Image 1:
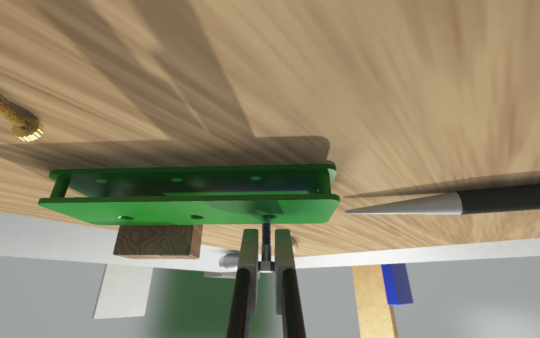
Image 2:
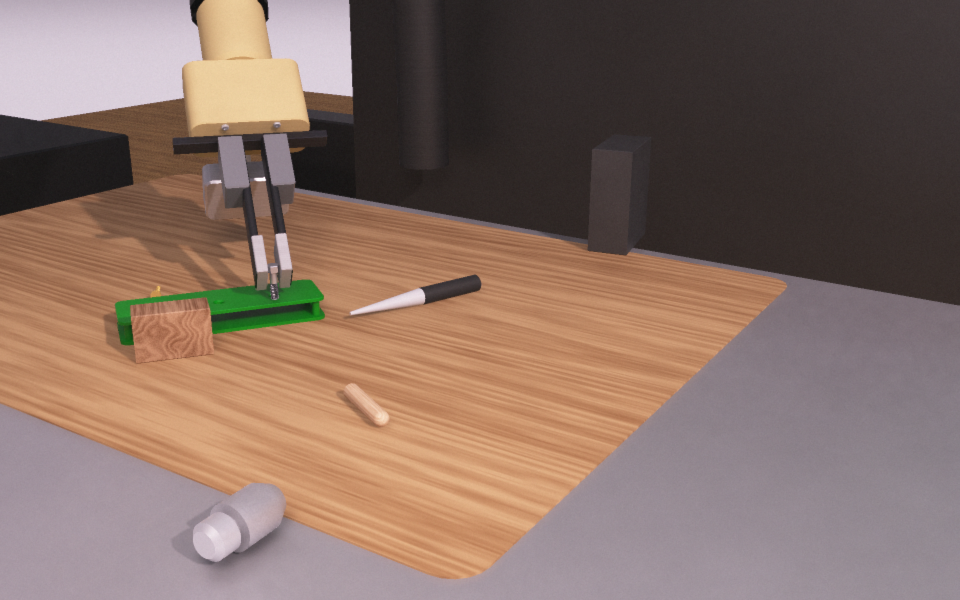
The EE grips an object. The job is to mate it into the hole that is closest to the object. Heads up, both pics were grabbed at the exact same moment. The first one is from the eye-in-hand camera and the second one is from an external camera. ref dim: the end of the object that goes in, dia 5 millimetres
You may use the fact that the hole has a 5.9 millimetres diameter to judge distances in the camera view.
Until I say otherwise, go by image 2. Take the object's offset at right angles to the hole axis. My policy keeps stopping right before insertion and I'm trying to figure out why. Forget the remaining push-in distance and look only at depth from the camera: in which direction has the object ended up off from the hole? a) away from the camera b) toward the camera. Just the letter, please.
b
